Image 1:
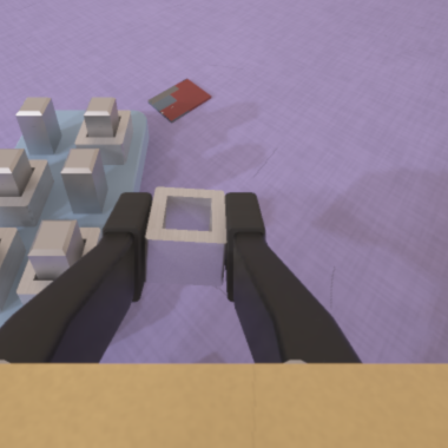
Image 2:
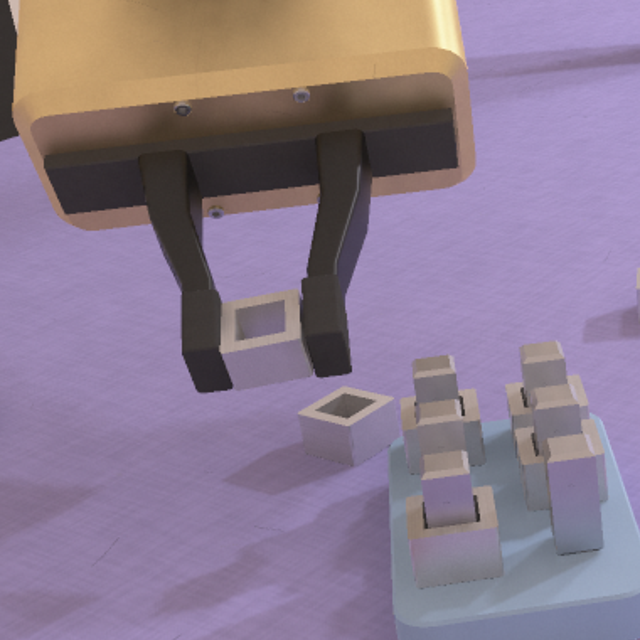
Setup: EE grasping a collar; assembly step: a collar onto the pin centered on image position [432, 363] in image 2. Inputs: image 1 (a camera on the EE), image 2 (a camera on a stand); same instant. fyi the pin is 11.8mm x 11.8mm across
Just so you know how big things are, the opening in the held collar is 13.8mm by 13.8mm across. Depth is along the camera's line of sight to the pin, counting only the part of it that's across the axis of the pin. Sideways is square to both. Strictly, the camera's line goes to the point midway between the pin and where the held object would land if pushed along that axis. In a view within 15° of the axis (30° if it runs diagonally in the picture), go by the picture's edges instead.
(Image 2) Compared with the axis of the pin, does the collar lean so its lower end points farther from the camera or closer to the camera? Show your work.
If it were straight, the collar would be seen about 68° from end-on
It's seen about 51° from end-on
Its top leans 68 - 51 = 17° closer to the camera, so its lower end points farther from the camera
Answer: farther
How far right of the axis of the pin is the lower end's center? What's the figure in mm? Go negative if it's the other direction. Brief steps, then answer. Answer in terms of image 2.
Lower end at x=273, y=358, pin at x=432, y=363
Gap along the axis ≈ 4.2 mm
Pushed straight on, it lands at x=276, y=372
Its miss has a component of 155.8 px left
Scale that way ≈ 3.61 px/mm
Offset = 155.8 / 3.61 = 43.2 mm
Answer: -43.2
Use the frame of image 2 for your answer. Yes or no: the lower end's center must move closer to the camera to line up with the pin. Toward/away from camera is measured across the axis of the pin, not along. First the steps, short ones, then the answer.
Image 2: lower end at x=273, y=358, pin at x=432, y=363
Image 1: lower end at x=185, y=253, pin at x=52, y=234
Let g be the gap along the axis, d the offset away from image 2's camera, and s the offset to the right in image 2
s ≈ -43.1 mm
In image 2 it looks 7.3 mm out along the axis: 0.92 g + 0.39 d + 0.02 s = 7.3
In image 1 it looks -23.6 mm out along the axis: 0.59 g - 0.69 d + 0.43 s = -23.6
Solving: g = 4.2 mm, d = 11.0 mm
Answer: yes
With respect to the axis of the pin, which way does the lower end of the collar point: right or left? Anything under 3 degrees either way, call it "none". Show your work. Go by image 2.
Lower end at x=273, y=358
10 mm back along its center line: x=264, y=331
If it were straight, that would be at x=267, y=325
The difference has a component of 3.6 px left
At about 3.7 px/mm, that's 3.6 / 3.7 = 1.0 mm
Its top leans asin(1.0 / 10) = 6° that way, so its lower end points right
Answer: right
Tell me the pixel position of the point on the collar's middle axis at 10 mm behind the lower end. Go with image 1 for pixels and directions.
x=187, y=224
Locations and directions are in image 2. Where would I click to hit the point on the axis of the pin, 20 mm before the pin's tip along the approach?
x=423, y=296
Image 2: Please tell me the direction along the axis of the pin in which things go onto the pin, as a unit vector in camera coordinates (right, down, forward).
[0.08, 0.89, 0.46]
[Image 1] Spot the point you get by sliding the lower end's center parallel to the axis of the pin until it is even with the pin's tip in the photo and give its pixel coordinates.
x=185, y=260
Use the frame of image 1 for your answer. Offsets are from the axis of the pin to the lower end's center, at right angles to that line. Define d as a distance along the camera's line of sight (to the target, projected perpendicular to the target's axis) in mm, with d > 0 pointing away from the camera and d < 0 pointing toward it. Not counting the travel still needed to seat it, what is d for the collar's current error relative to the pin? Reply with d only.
-25.1
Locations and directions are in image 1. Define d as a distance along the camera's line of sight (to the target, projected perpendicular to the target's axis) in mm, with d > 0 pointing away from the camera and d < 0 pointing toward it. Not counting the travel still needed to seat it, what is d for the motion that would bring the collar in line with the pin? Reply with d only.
25.1
